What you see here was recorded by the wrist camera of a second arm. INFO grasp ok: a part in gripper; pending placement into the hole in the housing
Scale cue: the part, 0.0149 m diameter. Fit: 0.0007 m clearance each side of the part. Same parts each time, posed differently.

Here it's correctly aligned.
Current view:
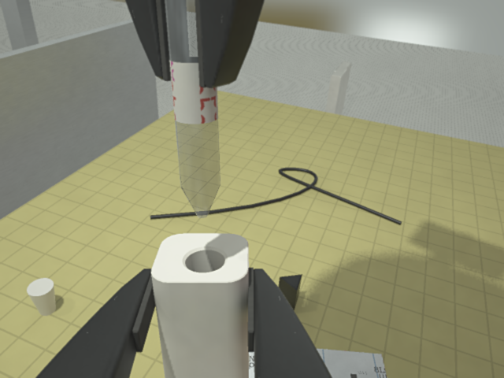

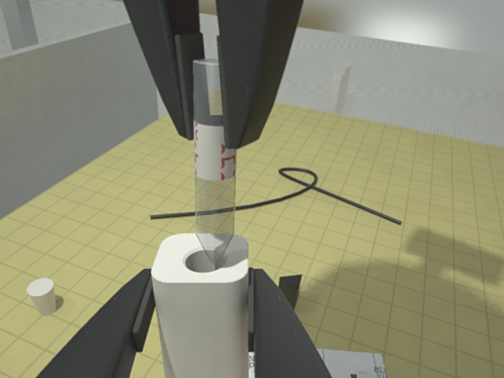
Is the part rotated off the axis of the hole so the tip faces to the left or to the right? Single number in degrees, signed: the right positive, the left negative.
-3

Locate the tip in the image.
(214, 261)

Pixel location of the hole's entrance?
(205, 259)

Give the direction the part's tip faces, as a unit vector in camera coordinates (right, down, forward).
[-0.05, 0.91, 0.41]

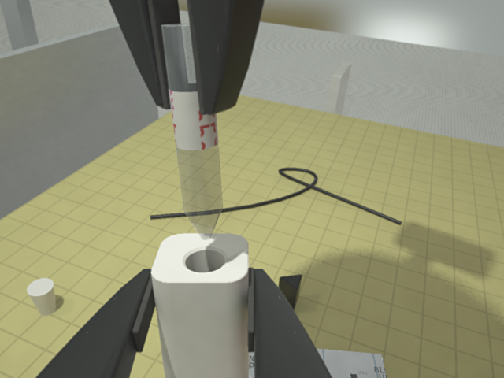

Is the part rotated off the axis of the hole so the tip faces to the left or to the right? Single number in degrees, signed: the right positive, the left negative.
2

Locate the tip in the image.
(206, 237)

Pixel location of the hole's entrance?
(205, 259)

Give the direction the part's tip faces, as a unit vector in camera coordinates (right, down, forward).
[0.03, 0.91, 0.42]

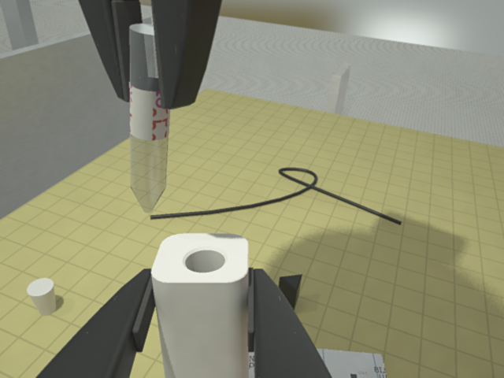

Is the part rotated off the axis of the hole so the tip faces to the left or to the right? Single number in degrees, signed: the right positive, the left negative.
-7

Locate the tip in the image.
(147, 210)

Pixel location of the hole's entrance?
(205, 259)

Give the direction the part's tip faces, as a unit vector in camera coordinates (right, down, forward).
[-0.16, 0.83, 0.54]

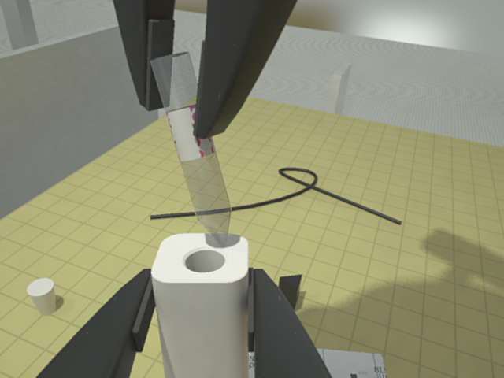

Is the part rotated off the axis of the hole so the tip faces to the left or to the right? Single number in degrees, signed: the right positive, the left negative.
12

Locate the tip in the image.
(222, 242)

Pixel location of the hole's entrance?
(205, 259)

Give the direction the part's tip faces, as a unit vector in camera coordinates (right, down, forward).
[0.24, 0.94, 0.26]

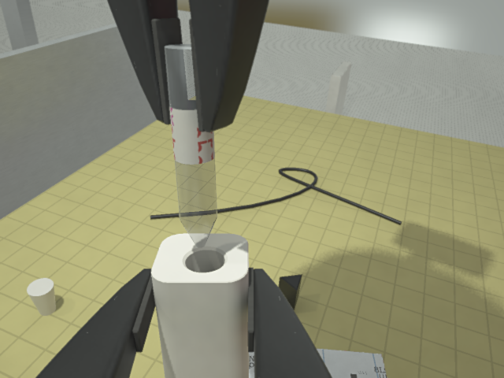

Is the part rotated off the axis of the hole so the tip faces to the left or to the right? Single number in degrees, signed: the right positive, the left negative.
0

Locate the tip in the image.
(200, 245)

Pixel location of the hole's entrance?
(205, 259)

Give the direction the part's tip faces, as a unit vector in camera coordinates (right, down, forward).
[0.00, 0.90, 0.43]

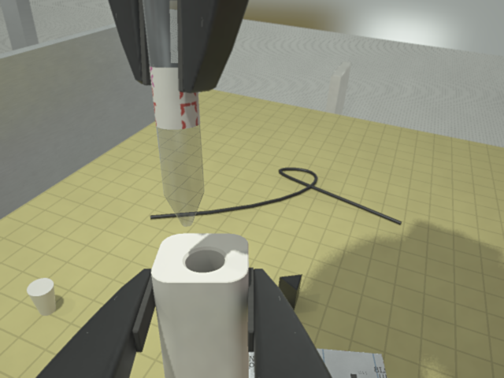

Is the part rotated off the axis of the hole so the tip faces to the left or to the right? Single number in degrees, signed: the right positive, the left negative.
0

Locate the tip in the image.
(187, 224)

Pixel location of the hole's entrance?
(205, 259)

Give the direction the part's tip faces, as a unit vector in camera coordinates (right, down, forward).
[0.02, 0.92, 0.39]
